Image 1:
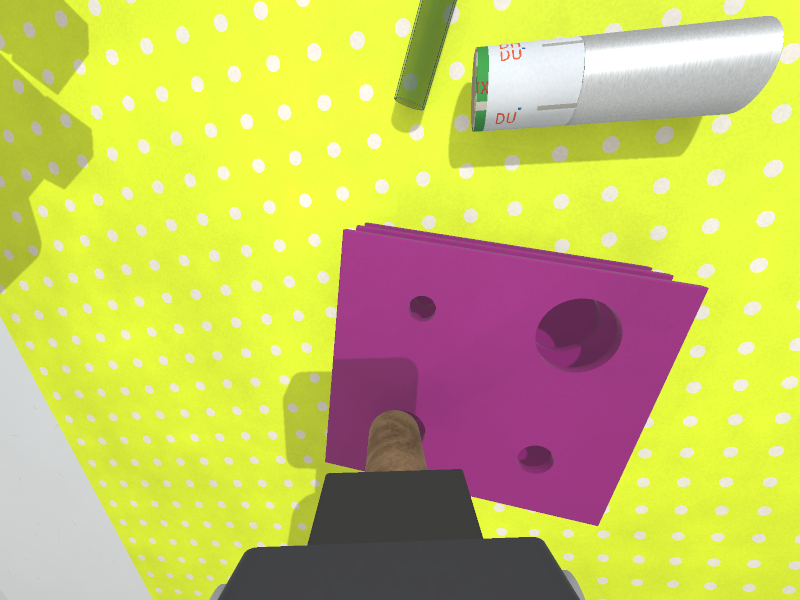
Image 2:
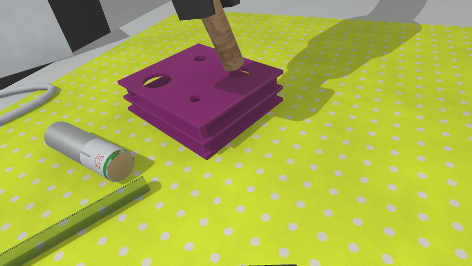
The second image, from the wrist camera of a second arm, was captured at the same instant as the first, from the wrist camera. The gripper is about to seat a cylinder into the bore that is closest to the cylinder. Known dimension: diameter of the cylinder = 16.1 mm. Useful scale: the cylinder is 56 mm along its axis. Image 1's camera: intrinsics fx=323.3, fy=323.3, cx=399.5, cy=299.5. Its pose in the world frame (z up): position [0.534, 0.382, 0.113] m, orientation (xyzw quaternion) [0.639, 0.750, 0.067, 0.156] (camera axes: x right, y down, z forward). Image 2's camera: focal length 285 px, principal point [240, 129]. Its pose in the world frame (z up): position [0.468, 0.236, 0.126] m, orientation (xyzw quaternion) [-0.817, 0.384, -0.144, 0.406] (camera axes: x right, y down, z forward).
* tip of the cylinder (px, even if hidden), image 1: [394, 432]
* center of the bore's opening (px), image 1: [401, 430]
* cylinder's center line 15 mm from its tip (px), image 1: [395, 460]
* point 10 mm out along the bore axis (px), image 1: [397, 451]
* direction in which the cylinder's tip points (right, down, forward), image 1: [-0.04, -0.10, 0.99]
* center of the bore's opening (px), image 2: [238, 72]
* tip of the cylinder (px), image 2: [234, 65]
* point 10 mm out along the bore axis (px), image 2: [237, 60]
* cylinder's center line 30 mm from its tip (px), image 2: [219, 29]
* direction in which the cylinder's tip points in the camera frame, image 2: [0.35, 0.68, 0.64]
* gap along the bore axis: 9 mm
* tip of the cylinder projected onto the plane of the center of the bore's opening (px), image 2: [235, 75]
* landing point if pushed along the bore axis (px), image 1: [398, 415]
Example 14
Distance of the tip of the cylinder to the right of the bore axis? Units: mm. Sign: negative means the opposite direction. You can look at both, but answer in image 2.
-3
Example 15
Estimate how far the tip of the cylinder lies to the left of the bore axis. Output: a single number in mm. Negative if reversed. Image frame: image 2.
+3
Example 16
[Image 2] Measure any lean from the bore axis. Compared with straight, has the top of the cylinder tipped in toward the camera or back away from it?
It has tipped 3 degrees in toward the camera.
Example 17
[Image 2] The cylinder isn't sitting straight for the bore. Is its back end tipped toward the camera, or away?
Toward
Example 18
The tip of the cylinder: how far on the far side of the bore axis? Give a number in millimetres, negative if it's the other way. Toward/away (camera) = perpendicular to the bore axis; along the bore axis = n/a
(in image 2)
-6
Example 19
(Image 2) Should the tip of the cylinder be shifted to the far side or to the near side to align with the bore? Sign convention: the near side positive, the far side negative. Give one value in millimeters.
-6
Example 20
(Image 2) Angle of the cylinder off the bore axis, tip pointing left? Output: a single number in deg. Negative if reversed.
-16
